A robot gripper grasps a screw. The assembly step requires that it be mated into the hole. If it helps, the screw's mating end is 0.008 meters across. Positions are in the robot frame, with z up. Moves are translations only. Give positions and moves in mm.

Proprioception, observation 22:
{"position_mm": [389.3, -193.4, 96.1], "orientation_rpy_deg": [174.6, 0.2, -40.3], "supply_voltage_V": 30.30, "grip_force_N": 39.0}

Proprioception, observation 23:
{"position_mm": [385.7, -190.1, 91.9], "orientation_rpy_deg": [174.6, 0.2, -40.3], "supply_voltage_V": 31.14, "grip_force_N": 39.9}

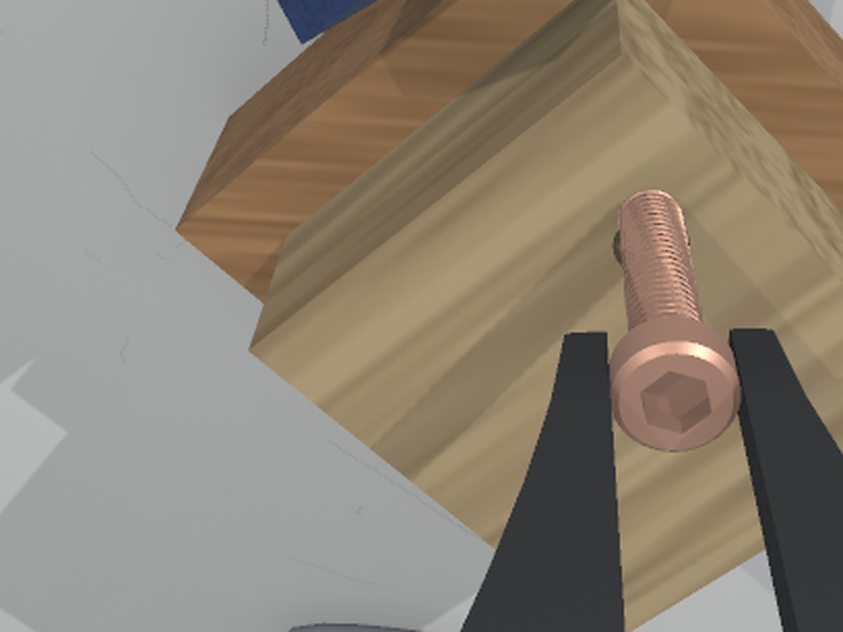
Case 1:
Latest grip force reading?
39.9 N
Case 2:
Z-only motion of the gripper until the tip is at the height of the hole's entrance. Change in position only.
[0.0, 0.0, -1.4]
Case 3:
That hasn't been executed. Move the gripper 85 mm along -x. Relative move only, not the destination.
[-85.0, 0.0, 0.0]
